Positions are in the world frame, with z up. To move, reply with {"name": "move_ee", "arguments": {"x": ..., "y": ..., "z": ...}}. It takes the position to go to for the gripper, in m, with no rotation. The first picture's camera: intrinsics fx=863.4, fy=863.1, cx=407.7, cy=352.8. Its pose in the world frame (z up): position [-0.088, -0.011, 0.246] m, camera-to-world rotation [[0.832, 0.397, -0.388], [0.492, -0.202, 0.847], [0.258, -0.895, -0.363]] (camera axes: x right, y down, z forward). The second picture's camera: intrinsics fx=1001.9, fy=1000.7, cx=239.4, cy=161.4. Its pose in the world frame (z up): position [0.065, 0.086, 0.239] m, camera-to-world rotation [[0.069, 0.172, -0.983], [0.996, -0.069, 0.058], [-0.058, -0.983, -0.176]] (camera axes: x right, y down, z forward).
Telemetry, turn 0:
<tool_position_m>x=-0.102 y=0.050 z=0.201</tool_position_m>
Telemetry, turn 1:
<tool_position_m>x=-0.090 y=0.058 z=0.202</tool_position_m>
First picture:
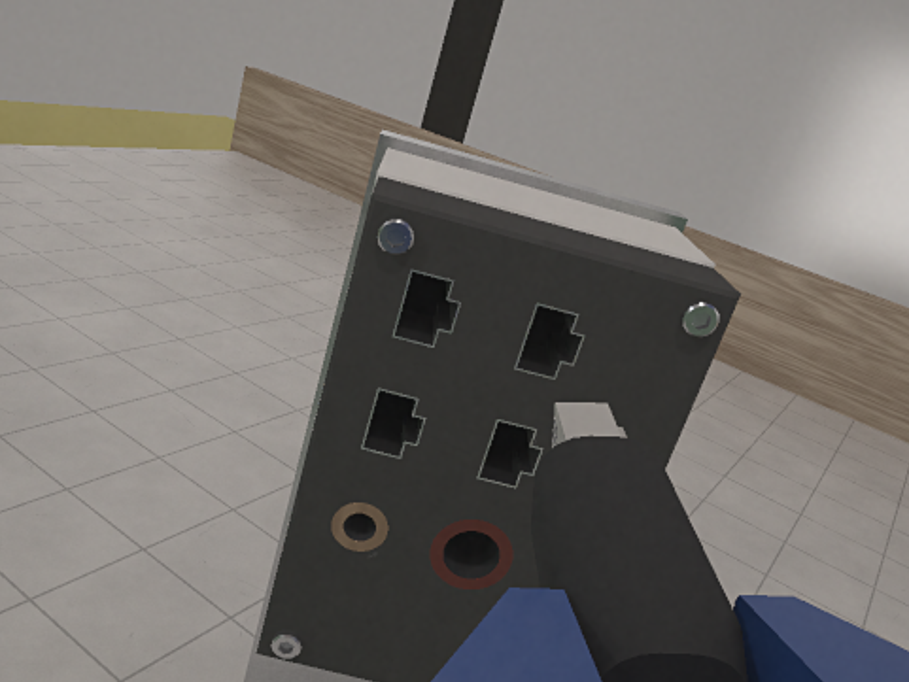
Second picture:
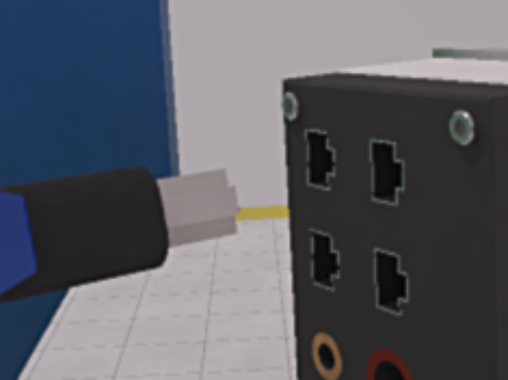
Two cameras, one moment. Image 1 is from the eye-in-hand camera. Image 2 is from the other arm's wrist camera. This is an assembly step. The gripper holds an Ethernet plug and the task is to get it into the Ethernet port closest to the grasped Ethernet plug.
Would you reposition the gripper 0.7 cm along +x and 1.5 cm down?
{"name": "move_ee", "arguments": {"x": -0.083, "y": 0.058, "z": 0.187}}

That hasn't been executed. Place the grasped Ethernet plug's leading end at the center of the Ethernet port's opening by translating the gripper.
{"name": "move_ee", "arguments": {"x": -0.108, "y": 0.091, "z": 0.202}}
